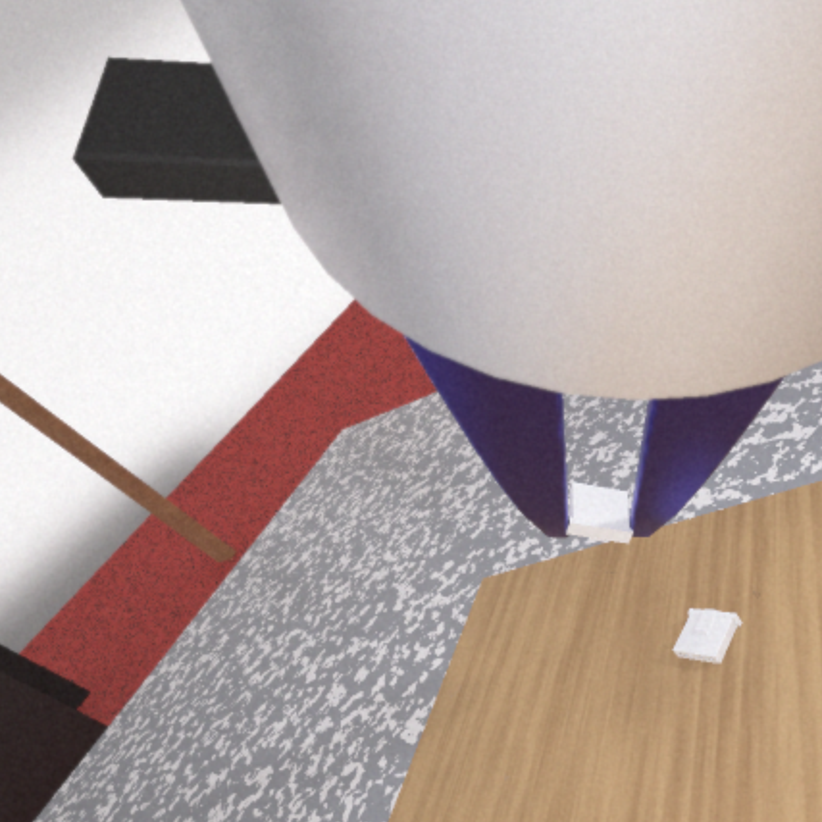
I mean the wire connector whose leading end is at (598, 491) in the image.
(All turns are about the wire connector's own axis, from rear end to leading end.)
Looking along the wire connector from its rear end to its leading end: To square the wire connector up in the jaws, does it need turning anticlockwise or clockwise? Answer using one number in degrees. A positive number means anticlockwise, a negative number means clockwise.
14
